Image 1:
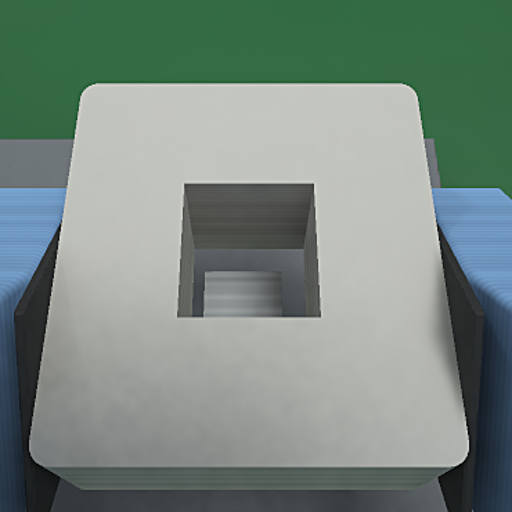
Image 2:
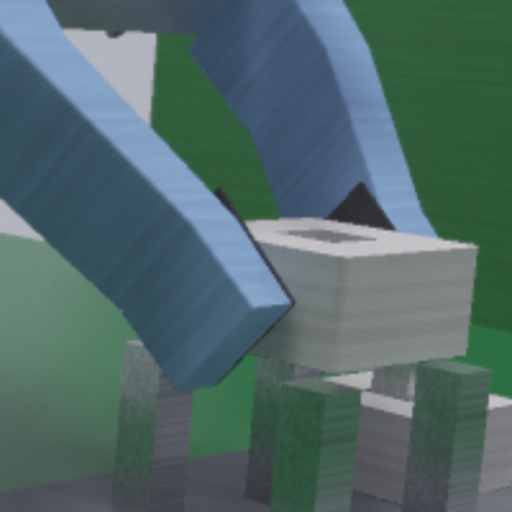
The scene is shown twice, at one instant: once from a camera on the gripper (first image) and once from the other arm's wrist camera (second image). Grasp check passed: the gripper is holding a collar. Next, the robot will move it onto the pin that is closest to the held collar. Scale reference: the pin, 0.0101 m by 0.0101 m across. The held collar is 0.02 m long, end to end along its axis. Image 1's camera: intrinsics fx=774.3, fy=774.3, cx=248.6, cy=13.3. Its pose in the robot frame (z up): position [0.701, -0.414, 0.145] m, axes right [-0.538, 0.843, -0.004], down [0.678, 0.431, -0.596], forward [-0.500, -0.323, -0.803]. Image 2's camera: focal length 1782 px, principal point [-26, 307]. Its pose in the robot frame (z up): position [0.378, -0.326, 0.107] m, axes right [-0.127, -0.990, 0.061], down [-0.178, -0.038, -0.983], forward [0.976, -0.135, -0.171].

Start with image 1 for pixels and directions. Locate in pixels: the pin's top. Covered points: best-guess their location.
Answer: [243, 310]

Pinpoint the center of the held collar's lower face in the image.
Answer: [249, 304]

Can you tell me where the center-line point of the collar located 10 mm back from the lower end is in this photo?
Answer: [249, 277]

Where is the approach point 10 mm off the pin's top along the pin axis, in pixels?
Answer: [242, 286]

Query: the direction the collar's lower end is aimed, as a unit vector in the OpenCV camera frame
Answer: [0.00, 0.60, 0.80]

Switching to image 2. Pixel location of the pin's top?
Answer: [321, 386]

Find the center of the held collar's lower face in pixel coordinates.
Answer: [316, 344]

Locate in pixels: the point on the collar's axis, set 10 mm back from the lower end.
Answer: [321, 289]

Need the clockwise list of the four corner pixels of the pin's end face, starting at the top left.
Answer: [281, 382], [317, 377], [362, 389], [325, 394]

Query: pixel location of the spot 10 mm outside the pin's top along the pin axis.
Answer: [327, 331]

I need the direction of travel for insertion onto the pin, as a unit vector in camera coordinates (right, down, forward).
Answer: [-0.06, 0.98, 0.17]

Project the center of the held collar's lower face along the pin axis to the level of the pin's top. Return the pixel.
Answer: [312, 384]

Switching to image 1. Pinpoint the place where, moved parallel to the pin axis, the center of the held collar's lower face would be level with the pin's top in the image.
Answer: [249, 321]

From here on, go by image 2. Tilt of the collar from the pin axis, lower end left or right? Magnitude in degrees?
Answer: 0.1 deg right

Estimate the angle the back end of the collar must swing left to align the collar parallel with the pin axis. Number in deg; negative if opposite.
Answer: -0.1

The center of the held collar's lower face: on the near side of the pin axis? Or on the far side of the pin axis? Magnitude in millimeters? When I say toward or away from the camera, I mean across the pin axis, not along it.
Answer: 0 mm

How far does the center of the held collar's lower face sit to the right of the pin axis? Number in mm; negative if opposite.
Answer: -2
